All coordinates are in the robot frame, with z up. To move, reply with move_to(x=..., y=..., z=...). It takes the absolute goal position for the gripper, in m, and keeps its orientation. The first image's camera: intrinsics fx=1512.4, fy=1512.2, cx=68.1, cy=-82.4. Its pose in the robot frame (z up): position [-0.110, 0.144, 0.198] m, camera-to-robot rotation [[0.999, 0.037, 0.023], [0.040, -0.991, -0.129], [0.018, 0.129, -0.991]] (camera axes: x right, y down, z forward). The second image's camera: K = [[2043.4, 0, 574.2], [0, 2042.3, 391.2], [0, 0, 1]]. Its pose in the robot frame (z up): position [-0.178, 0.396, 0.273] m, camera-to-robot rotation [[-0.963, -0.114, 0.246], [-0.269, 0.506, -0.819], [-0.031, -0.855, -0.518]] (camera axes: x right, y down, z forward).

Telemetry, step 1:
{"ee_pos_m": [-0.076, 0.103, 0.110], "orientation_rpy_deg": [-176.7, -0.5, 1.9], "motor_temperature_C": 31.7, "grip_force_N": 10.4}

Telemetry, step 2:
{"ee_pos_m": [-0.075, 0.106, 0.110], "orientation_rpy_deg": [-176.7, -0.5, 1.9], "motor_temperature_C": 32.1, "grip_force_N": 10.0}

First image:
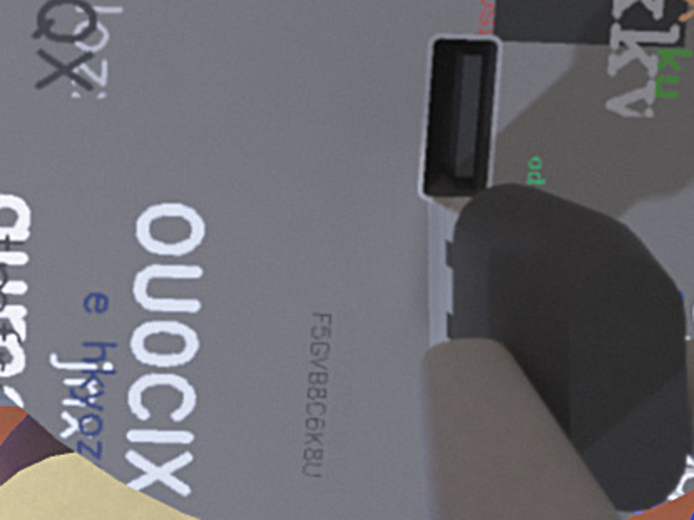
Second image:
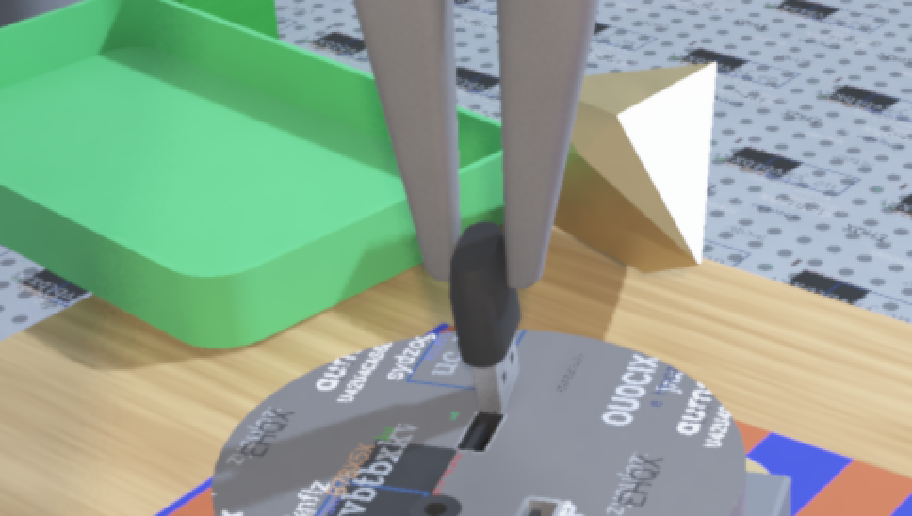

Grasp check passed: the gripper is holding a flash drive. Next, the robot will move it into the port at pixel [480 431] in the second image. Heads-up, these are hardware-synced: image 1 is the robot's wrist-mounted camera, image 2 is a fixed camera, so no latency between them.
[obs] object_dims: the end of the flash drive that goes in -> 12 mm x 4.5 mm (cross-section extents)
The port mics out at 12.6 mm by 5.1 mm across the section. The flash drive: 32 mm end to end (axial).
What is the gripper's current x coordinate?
-0.075 m
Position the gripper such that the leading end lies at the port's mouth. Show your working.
Now at [-0.075, 0.106, 0.110]
Move by [0.000, 0.012, -0.001]
x: -0.075 + 0.000 = -0.075
y: 0.106 + 0.012 = 0.118
z: 0.110 - 0.001 = 0.109
=> move_to(x=-0.075, y=0.118, z=0.109)
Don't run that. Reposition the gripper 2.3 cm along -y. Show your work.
Now at [-0.075, 0.106, 0.110]
Move by [0.000, -0.023, 0.000]
x: -0.075 + 0.000 = -0.075
y: 0.106 - 0.023 = 0.083
z: 0.110 + 0.000 = 0.110
=> move_to(x=-0.075, y=0.083, z=0.110)
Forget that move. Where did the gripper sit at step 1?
[-0.076, 0.103, 0.110]
